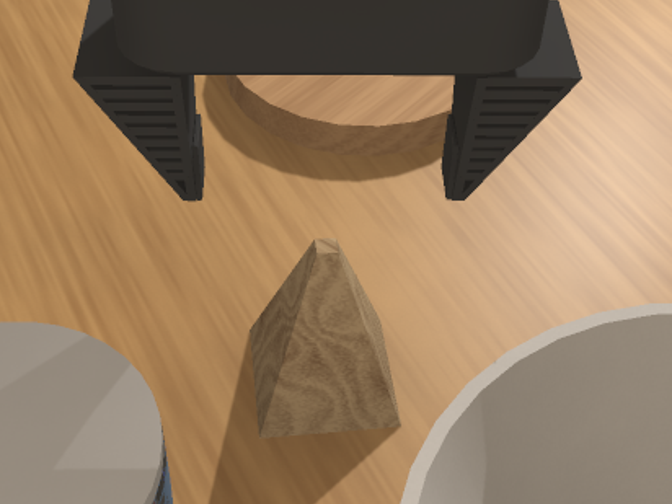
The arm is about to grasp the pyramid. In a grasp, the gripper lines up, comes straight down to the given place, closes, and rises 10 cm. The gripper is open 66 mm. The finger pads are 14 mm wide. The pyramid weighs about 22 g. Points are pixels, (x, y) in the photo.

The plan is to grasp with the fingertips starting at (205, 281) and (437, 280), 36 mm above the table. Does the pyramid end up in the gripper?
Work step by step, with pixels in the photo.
Way in: clear.
The fingers overlap it by 20 mm from their tips.
Width at the pads: 18 mm
Once gripped, the pads press on it about 20° from head-on.
Weight: about 22 g
Center of mass: (323, 342), 4 mm horizontally from the middle of where it's gripped
The pads can hold that.
Answer: Yes
